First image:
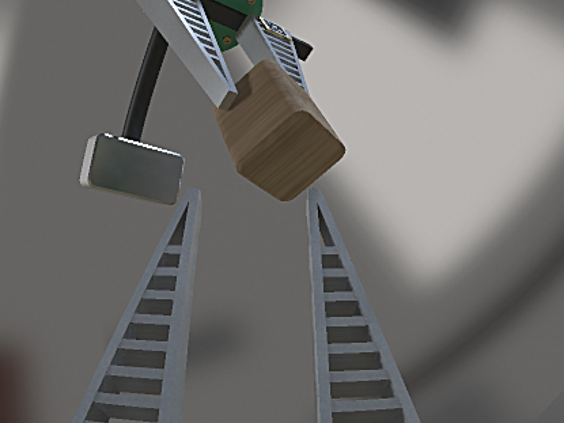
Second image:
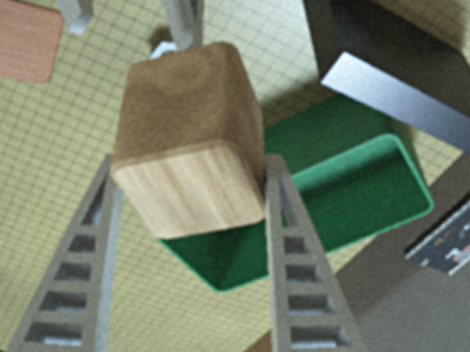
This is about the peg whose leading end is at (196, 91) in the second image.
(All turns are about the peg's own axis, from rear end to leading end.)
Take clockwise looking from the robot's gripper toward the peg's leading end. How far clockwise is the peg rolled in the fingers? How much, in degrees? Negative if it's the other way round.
-18
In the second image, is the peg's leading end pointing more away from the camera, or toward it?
away
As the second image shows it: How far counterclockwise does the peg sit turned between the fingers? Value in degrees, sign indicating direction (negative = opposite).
18
